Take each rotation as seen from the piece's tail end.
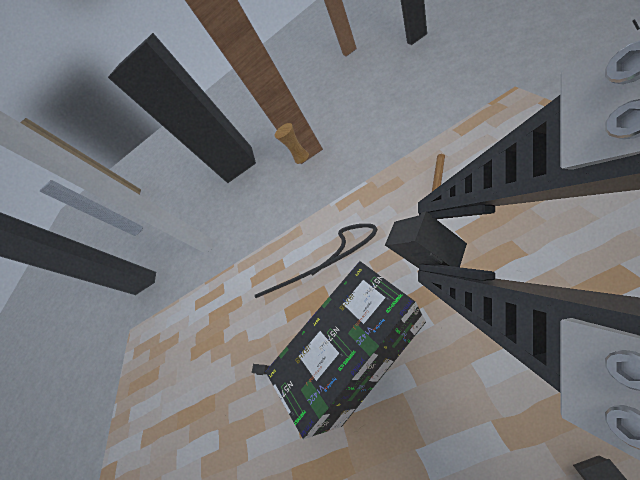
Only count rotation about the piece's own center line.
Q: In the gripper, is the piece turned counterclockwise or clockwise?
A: Clockwise
